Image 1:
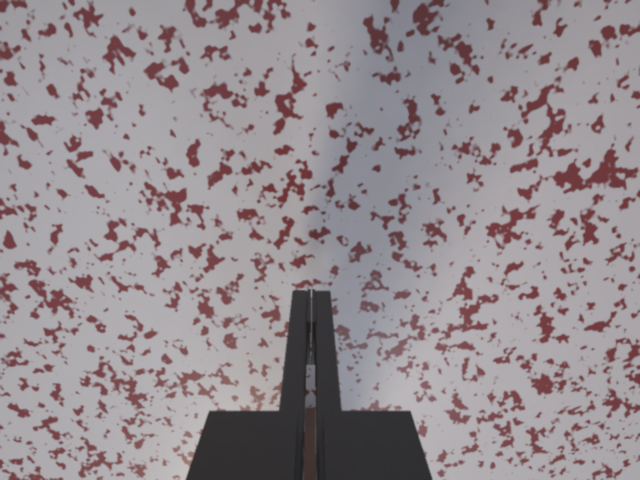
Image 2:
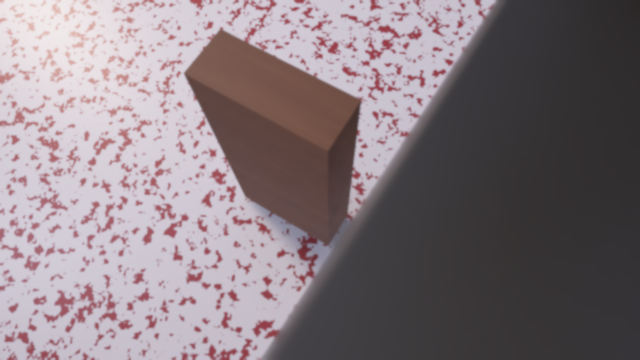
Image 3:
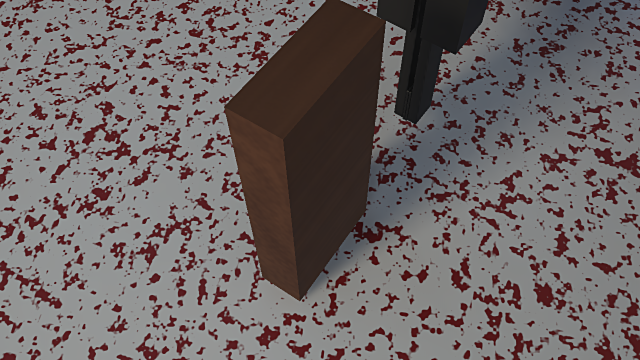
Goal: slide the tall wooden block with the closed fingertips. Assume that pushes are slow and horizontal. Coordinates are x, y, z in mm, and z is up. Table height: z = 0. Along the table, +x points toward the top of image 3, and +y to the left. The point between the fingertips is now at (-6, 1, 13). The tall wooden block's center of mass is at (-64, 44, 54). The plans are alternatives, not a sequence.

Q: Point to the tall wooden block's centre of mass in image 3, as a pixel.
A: (313, 172)

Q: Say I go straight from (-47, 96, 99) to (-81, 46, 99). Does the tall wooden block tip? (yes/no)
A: yes

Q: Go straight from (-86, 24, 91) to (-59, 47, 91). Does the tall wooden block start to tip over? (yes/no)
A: yes

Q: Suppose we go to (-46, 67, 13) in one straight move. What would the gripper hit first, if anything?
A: The tall wooden block
